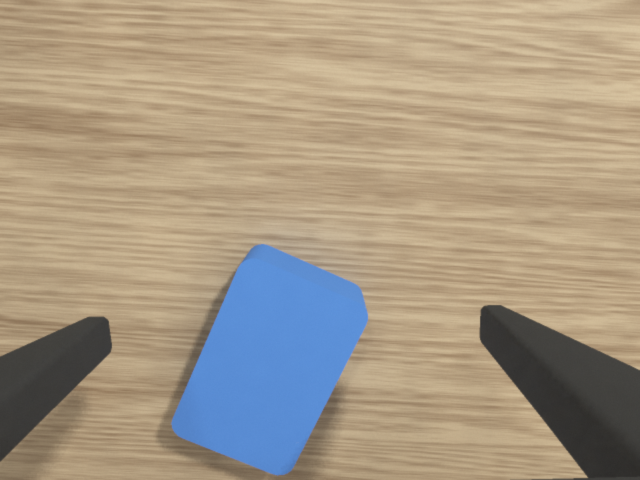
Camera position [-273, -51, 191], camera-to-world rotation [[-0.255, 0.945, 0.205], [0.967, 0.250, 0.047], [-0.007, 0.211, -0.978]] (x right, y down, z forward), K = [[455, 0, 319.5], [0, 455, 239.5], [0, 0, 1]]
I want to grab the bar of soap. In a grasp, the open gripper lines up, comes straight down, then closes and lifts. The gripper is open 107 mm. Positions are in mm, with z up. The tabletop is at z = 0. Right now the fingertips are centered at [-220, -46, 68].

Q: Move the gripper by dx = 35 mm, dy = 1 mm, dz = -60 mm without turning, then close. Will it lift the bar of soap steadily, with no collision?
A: Yes

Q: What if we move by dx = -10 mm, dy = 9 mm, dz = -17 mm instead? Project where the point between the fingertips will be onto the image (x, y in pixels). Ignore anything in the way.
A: [331, 284]

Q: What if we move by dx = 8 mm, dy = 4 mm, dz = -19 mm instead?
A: [304, 329]

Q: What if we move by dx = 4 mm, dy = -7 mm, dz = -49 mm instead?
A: [282, 285]
